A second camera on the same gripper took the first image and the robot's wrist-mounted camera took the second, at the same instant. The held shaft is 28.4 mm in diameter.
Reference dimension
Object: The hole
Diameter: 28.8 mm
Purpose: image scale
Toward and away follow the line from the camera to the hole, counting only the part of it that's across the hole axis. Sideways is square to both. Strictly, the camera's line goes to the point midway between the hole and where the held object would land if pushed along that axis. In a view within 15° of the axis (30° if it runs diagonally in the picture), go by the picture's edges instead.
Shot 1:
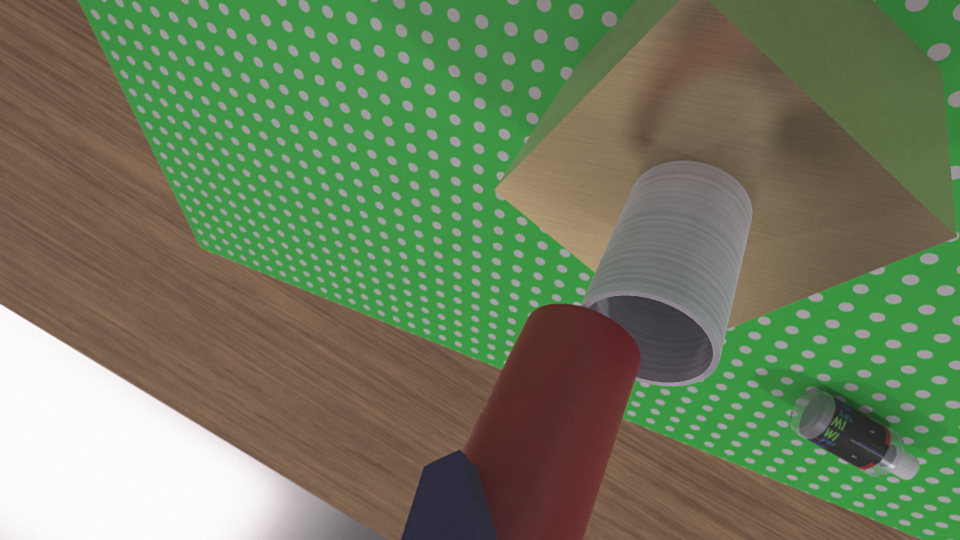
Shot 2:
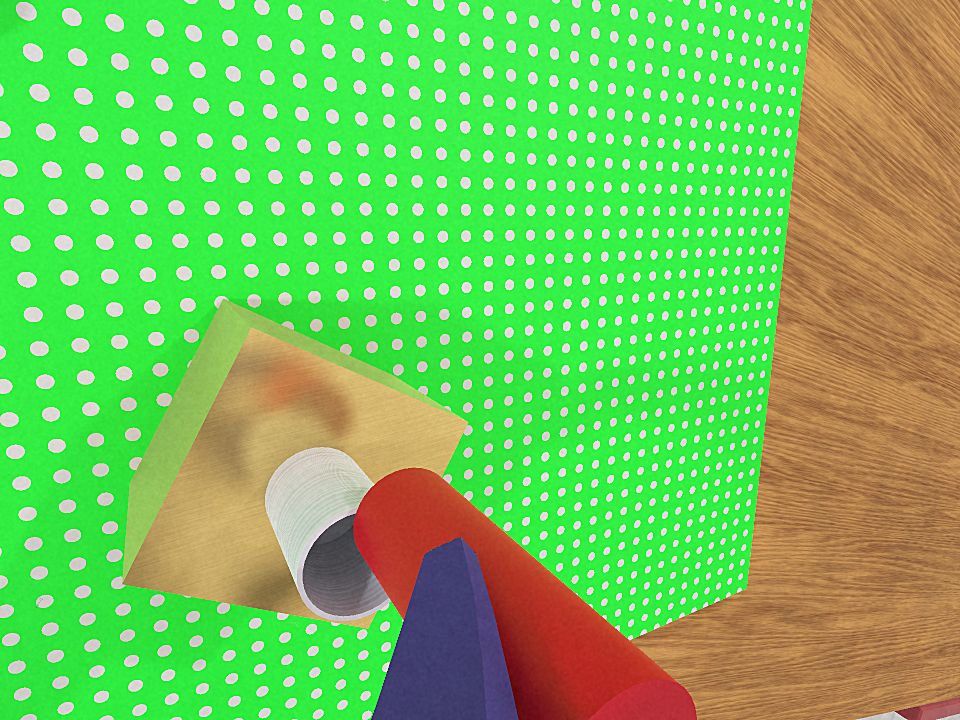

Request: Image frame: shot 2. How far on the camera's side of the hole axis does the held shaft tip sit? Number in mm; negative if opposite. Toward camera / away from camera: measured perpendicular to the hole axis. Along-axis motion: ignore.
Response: 2.1
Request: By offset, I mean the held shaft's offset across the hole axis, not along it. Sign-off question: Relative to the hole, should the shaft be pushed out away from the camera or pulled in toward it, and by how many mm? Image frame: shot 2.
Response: Out away from the camera, 2.1 mm
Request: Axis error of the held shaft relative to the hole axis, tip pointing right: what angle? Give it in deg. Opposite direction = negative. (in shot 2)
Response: 0
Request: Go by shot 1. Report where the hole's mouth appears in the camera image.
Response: (644,341)
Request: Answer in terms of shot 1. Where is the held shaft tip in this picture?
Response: (581,344)
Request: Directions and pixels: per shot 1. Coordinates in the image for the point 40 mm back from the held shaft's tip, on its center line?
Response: (518,498)
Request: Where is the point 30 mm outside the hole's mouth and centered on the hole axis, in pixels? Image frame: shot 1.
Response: (604,460)
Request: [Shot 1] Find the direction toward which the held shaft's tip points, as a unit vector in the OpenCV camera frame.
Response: [0.41, -0.69, 0.60]
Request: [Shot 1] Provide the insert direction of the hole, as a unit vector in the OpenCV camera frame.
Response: [0.42, -0.69, 0.60]
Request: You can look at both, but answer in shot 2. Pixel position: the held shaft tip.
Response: (406,518)
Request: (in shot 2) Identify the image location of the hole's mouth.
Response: (359,564)
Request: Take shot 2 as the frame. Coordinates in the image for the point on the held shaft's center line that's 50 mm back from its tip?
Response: (502,630)
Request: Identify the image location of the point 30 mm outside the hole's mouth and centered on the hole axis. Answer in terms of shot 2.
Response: (402,633)
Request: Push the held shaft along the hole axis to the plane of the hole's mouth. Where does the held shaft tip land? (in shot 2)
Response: (405,518)
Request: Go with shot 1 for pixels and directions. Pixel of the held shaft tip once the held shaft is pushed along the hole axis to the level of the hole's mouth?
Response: (581,343)
